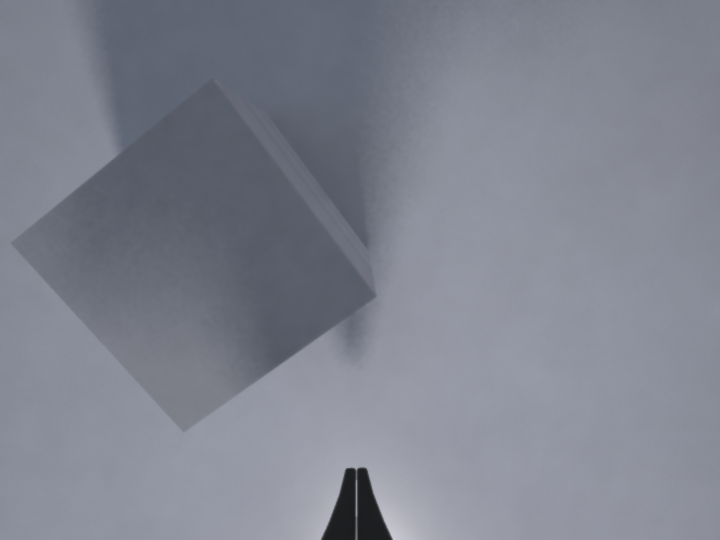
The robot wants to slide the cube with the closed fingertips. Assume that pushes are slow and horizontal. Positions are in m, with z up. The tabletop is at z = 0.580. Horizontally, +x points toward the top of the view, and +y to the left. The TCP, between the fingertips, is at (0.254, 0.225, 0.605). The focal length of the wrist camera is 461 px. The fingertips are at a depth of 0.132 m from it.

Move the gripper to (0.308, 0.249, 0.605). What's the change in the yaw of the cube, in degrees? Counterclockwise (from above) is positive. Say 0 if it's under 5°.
0
